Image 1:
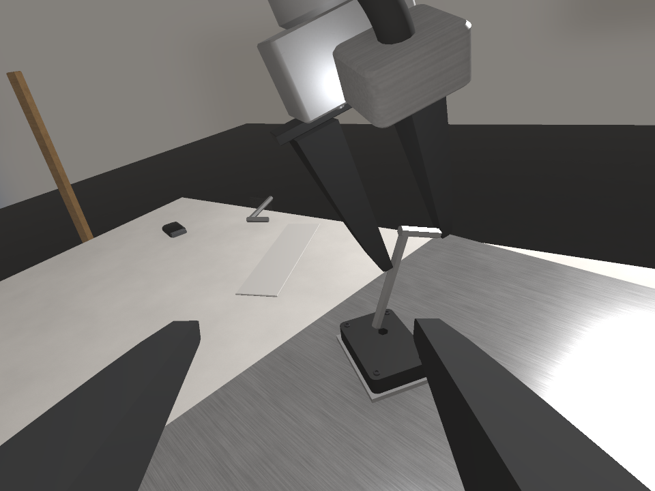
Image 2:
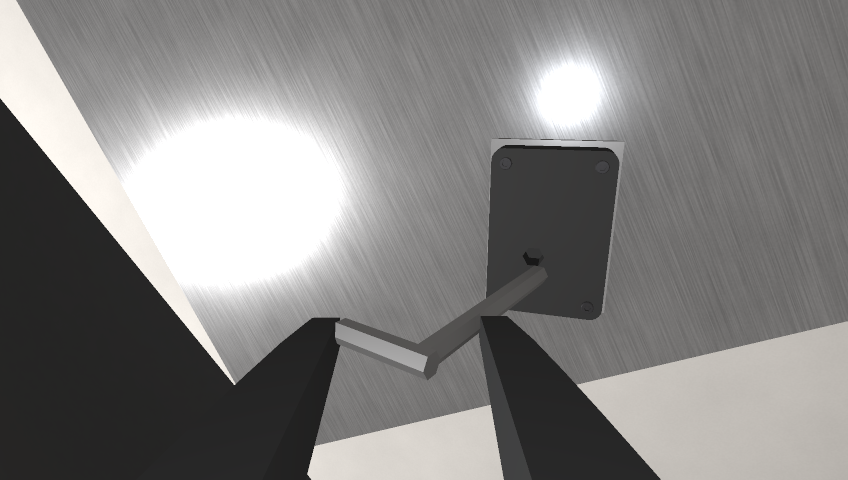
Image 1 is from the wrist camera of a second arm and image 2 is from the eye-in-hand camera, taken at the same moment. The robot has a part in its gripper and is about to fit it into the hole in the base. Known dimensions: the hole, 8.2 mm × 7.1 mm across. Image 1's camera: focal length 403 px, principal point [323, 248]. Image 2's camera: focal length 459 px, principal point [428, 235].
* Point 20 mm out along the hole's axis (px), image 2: [529, 275]
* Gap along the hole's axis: 1.2 mm
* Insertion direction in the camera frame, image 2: [0.28, -0.28, 0.92]
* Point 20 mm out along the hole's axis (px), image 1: [381, 310]
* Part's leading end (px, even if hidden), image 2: [539, 274]
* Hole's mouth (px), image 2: [533, 256]
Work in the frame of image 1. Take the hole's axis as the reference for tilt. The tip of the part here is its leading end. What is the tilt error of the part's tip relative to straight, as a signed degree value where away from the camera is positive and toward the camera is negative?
-6°
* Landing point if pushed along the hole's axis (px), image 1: [375, 327]
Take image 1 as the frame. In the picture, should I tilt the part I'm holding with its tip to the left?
No
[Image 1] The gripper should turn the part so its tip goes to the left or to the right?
So the tip goes to the right.
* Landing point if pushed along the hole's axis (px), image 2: [539, 273]
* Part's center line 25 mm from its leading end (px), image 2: [511, 294]
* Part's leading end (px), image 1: [375, 326]
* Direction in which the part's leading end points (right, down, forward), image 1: [-0.20, 0.89, 0.40]
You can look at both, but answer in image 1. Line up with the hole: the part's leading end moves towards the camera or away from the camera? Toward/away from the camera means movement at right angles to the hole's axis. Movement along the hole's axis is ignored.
Towards
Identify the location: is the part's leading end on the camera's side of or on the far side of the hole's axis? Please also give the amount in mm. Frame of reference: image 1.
4.9 mm to the far side
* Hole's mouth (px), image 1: [382, 331]
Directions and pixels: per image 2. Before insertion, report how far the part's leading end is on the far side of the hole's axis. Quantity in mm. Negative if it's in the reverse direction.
6.1
